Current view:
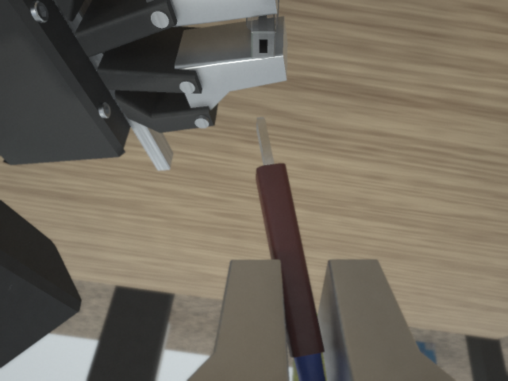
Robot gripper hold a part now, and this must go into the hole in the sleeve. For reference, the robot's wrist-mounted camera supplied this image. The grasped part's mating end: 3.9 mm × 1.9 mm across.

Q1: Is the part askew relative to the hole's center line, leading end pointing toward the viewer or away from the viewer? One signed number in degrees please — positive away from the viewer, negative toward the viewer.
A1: -13

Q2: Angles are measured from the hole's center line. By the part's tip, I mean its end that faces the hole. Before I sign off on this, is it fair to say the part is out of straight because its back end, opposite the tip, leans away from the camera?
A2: Yes
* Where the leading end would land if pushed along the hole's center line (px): (258, 56)
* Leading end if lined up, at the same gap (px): (265, 111)

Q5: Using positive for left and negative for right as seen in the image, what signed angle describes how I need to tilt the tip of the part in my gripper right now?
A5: -9°

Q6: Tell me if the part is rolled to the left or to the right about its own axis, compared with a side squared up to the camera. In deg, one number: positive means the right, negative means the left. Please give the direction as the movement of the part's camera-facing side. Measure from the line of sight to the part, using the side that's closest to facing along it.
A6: +8
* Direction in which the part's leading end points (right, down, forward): [-0.17, -0.92, 0.36]
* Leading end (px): (259, 120)

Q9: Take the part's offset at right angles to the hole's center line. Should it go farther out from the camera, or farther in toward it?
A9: Farther in toward the camera, 3.0 mm.

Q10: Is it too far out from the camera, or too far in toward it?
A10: Too far out from the camera, 3.0 mm.
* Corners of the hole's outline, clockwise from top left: (259, 39), (267, 39), (267, 53), (259, 53)

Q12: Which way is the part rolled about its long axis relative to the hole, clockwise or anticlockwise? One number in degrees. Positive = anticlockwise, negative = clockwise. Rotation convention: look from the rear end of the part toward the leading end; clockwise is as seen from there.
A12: 0
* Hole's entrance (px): (263, 46)
